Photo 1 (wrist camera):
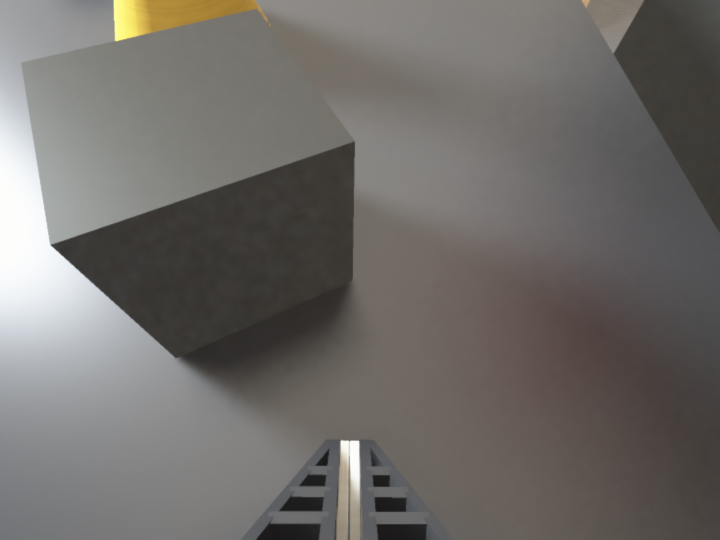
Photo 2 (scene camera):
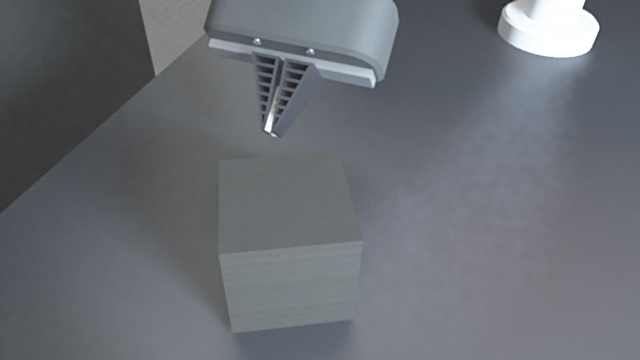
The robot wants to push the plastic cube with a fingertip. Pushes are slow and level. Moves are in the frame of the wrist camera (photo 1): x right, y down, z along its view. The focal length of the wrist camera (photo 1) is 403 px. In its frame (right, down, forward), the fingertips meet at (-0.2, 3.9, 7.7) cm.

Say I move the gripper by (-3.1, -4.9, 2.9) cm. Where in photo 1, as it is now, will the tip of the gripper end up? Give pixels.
(234, 232)

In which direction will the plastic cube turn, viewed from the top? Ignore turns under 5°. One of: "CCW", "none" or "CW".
none

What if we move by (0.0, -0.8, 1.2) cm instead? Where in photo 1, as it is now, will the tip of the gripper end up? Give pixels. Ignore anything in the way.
(350, 410)
